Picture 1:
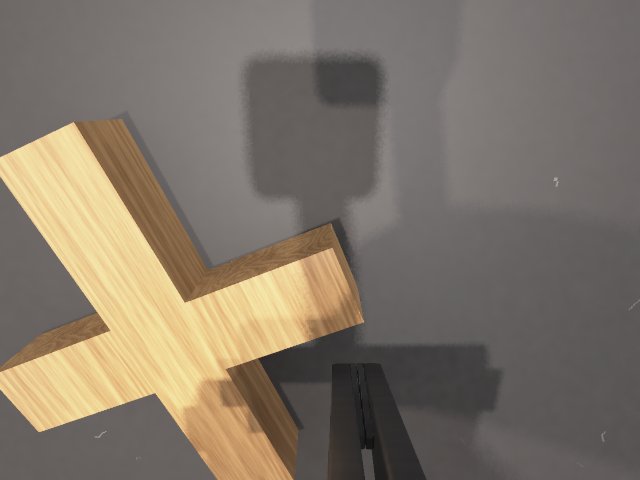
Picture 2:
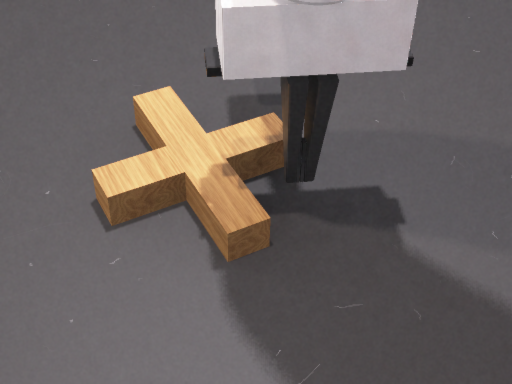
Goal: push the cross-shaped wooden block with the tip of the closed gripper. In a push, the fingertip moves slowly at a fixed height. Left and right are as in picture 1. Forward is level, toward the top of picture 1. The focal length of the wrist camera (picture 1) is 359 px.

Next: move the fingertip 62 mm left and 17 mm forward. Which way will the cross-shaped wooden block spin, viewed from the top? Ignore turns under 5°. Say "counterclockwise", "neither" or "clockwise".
neither

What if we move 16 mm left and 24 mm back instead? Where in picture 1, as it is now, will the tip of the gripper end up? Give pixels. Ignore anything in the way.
[309, 421]

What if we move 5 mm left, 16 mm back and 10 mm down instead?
[338, 383]

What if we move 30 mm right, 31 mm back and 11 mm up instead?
[444, 466]

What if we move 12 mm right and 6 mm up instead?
[395, 379]

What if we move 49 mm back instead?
[351, 469]
